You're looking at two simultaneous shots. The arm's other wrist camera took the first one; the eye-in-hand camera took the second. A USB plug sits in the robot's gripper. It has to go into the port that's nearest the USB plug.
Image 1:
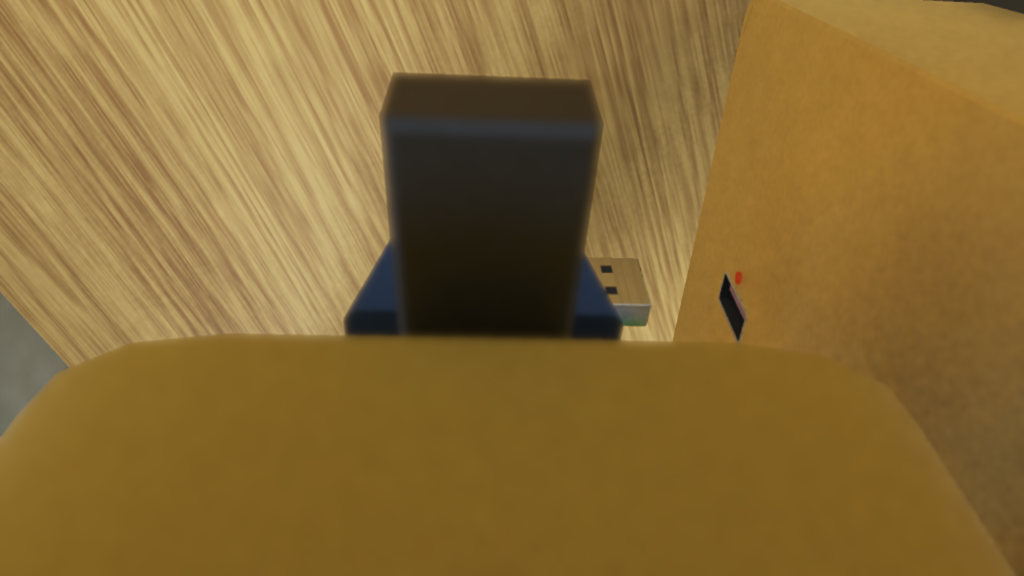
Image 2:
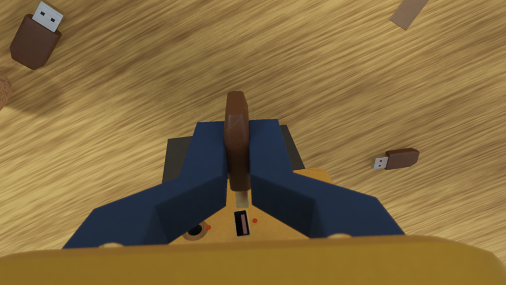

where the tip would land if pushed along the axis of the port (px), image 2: [245, 221]
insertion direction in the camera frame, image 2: [0.05, 0.81, 0.58]
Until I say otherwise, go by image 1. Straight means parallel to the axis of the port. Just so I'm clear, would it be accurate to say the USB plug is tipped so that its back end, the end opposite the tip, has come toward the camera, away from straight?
Yes
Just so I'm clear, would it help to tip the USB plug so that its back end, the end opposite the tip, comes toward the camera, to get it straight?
No
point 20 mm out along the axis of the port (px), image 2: [237, 185]
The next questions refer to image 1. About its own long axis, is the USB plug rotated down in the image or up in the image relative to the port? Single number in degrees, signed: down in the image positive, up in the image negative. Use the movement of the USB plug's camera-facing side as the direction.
7
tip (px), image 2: [242, 195]
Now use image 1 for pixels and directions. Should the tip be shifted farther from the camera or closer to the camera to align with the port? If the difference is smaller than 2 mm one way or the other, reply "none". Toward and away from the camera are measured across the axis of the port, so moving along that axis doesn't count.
none
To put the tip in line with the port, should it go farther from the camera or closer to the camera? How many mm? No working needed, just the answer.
farther, 0.4 mm
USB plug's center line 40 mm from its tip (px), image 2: [235, 103]
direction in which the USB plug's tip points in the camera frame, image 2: [0.03, 0.77, 0.64]
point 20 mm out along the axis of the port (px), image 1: [606, 299]
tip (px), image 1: [642, 291]
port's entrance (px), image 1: [731, 306]
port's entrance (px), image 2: [241, 222]
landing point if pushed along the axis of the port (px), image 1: [733, 296]
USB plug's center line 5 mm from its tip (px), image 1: [611, 290]
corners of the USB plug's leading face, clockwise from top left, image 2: [237, 183], [248, 183], [249, 208], [236, 208]
